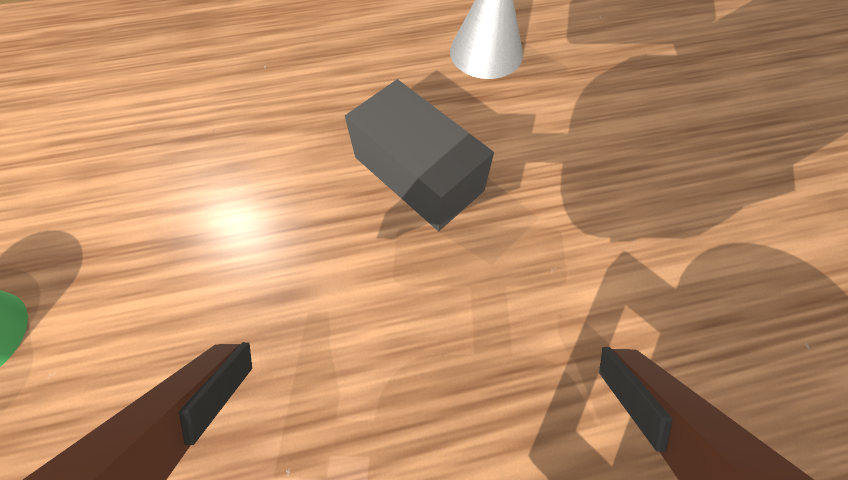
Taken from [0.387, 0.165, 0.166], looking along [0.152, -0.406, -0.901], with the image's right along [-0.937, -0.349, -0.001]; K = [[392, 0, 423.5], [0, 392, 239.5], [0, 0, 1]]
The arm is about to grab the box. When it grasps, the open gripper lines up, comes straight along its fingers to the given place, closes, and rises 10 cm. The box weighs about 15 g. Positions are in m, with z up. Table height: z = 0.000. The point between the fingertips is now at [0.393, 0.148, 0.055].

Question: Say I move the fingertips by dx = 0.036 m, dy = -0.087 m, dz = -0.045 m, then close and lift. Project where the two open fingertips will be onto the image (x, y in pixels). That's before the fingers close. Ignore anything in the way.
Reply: [318, 171] and [516, 173]

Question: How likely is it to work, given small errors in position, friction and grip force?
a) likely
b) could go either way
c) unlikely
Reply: a

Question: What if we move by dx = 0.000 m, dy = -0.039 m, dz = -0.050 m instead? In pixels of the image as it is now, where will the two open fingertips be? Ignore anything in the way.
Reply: [345, 287] and [568, 290]

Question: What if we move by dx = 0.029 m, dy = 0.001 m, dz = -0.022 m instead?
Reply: [201, 338] and [486, 341]

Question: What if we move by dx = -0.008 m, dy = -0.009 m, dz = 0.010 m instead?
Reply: [280, 324] and [650, 329]

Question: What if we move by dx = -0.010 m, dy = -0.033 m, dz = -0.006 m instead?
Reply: [341, 270] and [642, 273]

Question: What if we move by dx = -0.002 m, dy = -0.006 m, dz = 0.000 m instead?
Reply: [268, 337] and [609, 341]

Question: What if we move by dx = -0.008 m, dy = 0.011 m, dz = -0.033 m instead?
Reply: [293, 411] and [578, 415]
